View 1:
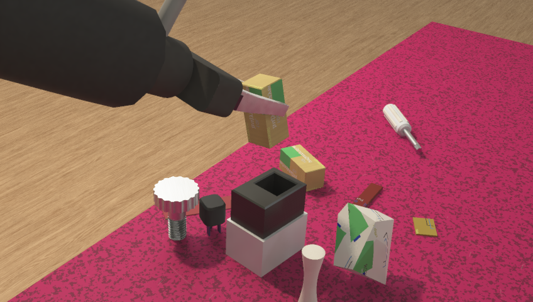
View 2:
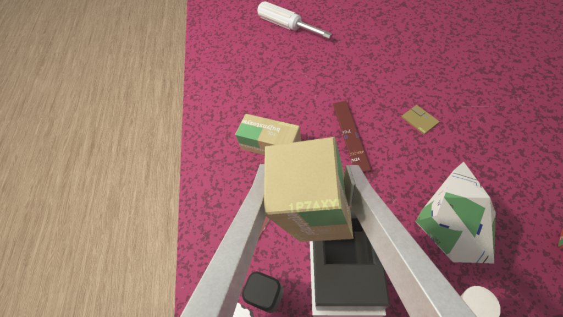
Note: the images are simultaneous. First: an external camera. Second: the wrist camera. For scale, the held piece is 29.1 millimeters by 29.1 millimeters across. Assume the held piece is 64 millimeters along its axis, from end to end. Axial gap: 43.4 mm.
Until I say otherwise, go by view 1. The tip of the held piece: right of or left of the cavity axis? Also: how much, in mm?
9.8 mm left
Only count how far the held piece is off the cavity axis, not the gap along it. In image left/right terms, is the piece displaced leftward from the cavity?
Yes
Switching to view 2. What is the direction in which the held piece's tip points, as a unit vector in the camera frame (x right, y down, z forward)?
[0.27, 0.40, 0.87]
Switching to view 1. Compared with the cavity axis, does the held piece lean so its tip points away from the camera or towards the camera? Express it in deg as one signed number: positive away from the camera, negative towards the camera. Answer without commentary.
-2
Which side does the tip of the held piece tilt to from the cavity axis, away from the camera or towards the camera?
Towards
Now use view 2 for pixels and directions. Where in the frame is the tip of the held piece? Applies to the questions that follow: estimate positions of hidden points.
x=324, y=214
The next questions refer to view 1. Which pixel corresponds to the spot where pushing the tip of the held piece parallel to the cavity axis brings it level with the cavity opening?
x=266, y=176
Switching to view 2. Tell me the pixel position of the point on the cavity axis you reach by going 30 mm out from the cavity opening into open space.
x=350, y=226
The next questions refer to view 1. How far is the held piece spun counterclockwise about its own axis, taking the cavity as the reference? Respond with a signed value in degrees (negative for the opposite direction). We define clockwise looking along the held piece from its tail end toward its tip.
0
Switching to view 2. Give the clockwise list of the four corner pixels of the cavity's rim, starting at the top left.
x=323, y=218, x=367, y=217, x=373, y=263, x=325, y=263
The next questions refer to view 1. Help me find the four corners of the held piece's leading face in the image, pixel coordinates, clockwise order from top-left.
x=249, y=142, x=267, y=131, x=288, y=137, x=269, y=148
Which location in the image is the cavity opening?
x=275, y=183
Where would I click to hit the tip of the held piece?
x=268, y=139
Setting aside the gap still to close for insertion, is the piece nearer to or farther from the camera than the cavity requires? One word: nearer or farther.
farther
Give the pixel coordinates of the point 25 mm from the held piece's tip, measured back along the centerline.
x=265, y=117
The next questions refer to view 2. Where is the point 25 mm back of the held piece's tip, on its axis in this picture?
x=316, y=202
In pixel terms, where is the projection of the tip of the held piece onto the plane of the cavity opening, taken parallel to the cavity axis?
x=324, y=235
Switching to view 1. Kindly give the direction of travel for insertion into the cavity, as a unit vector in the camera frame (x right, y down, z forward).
[-0.05, 0.86, 0.50]
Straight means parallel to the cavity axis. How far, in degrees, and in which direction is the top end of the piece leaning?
10° to the left
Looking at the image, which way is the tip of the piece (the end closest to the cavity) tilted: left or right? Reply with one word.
right
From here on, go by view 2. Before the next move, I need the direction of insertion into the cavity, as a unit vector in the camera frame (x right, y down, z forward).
[0.12, 0.50, 0.86]
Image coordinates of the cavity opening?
x=347, y=239
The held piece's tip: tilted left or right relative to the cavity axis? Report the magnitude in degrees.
8 deg right
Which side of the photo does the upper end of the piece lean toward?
The left.
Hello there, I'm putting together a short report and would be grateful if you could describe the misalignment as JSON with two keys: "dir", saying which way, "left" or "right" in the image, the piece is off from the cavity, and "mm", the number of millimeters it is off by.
{"dir": "left", "mm": 15.6}
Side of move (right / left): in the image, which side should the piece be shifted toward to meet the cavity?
Right
